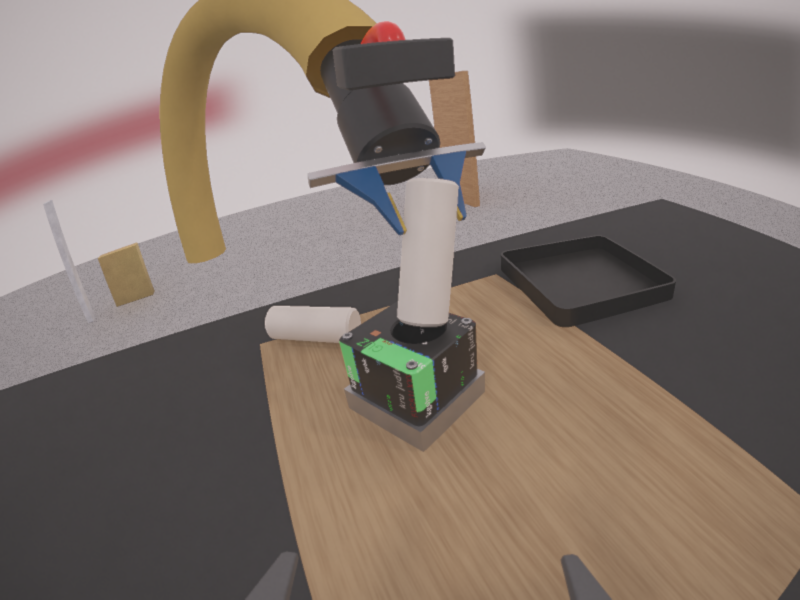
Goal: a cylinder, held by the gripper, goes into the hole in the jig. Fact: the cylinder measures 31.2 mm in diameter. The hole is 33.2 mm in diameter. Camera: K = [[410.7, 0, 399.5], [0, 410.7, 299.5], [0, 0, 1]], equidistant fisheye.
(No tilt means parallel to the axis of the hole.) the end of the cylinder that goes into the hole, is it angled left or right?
left

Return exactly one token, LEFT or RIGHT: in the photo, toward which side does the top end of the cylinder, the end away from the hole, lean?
RIGHT

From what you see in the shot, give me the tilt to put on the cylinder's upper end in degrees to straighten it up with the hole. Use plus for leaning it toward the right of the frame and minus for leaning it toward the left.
-11.1°

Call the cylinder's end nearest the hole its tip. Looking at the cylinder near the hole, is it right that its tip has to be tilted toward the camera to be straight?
No

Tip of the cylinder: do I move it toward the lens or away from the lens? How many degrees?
Away from the lens, 18.2°

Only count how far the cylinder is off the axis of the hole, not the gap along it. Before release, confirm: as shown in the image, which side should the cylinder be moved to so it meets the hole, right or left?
Left

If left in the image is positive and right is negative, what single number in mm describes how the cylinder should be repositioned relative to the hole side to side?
+3 mm
